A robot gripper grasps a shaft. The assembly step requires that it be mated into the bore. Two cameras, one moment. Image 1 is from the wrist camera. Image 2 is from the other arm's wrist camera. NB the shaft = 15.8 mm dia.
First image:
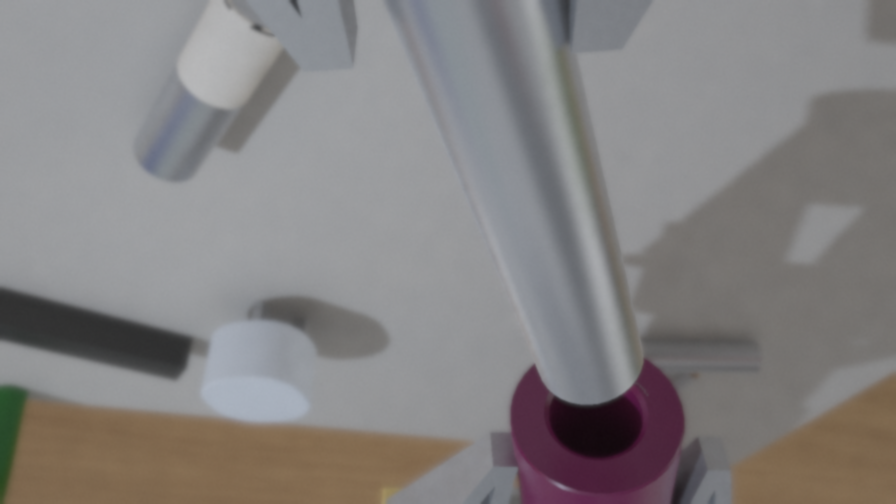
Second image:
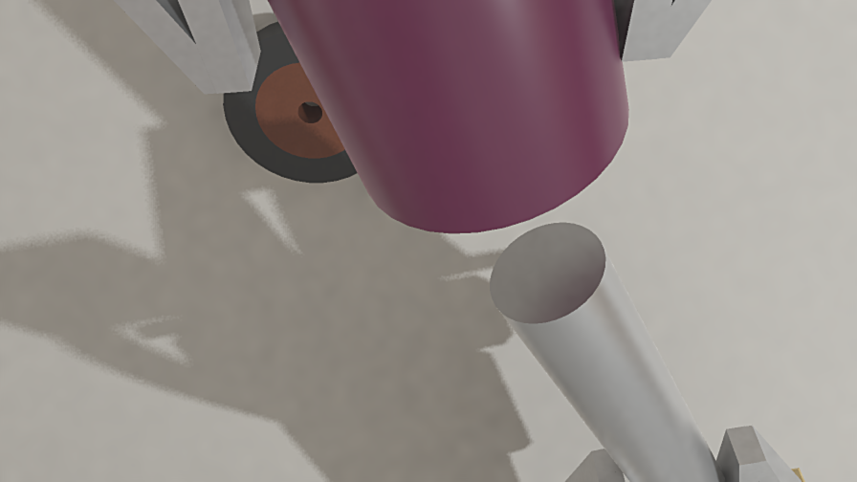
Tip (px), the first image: (589, 357)
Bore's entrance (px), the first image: (595, 412)
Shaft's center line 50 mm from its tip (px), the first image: (505, 93)
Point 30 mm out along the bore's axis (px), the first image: (598, 306)
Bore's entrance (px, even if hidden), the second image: (490, 134)
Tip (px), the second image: (545, 270)
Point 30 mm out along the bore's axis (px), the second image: (542, 295)
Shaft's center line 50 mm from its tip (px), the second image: (649, 433)
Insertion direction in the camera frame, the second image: [-0.30, -0.65, -0.70]
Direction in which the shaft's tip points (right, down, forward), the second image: [-0.47, -0.59, -0.65]
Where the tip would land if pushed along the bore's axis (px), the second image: (507, 146)
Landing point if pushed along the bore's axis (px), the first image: (588, 428)
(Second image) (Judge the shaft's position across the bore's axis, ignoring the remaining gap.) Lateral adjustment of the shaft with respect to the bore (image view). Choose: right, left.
Left
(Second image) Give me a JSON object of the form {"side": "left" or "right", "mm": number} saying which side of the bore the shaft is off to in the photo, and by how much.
{"side": "right", "mm": 1.4}
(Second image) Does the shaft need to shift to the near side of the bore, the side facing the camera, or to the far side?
far
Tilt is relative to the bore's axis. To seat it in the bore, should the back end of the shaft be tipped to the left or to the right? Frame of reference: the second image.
left
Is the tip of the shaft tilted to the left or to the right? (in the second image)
The tip is tilted to the left.
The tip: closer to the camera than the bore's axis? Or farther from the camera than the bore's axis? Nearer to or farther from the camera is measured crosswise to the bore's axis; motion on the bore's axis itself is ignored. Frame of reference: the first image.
Closer
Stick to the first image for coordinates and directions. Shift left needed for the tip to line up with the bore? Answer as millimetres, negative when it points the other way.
-1.1
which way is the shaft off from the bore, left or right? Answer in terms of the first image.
left
